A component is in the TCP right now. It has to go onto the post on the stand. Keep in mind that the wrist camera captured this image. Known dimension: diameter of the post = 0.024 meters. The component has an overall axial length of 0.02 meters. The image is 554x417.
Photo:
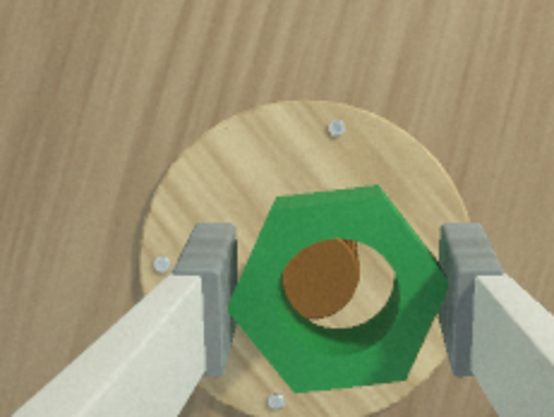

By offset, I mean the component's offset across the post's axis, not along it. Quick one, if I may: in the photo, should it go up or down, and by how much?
Down, 3.5 mm
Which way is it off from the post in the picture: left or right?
Right
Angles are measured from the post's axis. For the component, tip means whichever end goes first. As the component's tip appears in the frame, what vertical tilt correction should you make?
Tip tilted down
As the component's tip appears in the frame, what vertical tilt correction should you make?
Tip tilted down
